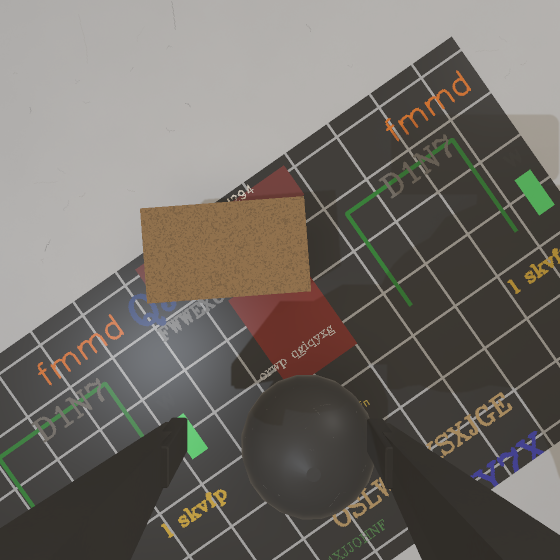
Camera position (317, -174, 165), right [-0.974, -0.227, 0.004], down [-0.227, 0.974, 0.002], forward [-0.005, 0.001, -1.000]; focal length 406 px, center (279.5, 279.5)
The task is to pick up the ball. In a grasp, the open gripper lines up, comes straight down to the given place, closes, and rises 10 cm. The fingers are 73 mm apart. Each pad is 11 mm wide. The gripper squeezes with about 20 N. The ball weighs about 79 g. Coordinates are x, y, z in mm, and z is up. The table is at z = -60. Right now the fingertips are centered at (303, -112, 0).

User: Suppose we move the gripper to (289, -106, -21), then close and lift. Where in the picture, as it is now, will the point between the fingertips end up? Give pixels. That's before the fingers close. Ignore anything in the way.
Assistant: (303, 437)

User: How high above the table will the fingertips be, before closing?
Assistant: 39 mm

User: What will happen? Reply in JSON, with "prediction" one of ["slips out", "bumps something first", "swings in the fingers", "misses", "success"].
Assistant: {"prediction": "success"}

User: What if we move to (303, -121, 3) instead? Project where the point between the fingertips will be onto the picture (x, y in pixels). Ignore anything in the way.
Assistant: (280, 417)

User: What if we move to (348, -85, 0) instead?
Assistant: (153, 474)
